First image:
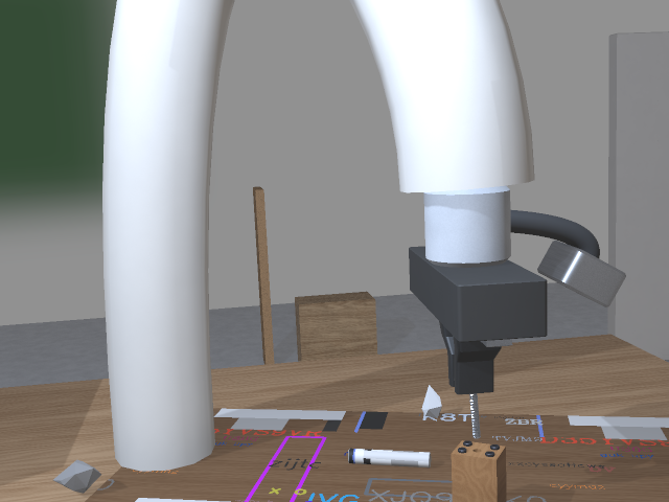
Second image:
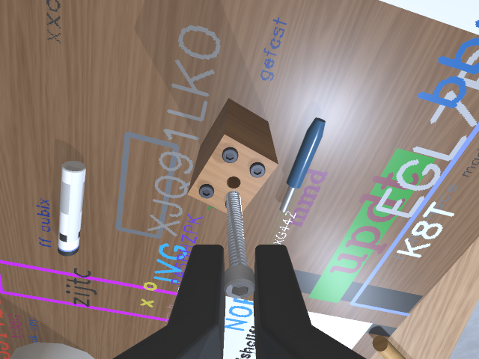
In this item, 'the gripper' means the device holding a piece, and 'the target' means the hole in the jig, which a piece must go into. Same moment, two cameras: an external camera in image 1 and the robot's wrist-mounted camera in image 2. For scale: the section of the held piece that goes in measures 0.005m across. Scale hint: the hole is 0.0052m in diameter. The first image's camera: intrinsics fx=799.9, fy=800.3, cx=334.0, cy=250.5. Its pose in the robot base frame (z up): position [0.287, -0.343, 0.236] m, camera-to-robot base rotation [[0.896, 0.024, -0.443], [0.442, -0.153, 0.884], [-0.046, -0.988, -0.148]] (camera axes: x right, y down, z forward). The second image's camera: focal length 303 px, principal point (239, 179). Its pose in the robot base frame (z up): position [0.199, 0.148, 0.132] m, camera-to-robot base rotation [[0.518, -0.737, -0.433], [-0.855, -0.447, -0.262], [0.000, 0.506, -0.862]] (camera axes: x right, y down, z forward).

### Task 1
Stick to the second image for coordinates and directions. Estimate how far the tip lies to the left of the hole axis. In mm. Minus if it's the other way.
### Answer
0.0
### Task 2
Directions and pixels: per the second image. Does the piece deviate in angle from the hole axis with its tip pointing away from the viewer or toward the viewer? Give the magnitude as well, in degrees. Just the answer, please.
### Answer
toward, 4 deg
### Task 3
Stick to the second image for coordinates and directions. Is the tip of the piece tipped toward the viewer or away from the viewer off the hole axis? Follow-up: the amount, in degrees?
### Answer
toward, 4 deg
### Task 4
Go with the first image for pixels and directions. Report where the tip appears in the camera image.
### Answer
(476, 437)
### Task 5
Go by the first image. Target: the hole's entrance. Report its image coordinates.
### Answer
(477, 450)
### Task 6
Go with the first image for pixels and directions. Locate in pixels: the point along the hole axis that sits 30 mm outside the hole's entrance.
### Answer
(476, 404)
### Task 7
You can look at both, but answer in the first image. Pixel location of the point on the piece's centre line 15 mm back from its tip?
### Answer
(474, 414)
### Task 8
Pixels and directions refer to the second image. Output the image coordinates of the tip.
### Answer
(233, 195)
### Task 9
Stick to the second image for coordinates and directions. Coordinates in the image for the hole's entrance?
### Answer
(233, 182)
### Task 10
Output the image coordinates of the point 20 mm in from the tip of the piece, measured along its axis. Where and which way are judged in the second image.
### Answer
(236, 237)
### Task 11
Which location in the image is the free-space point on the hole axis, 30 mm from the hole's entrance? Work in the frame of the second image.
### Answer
(231, 236)
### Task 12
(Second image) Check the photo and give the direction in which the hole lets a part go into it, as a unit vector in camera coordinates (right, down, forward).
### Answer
[0.00, -0.51, 0.86]
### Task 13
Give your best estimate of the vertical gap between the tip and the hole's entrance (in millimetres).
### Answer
8.7 mm
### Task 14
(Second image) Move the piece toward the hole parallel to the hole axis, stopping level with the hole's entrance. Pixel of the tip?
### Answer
(233, 182)
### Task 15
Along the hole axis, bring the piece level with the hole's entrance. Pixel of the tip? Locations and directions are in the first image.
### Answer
(476, 450)
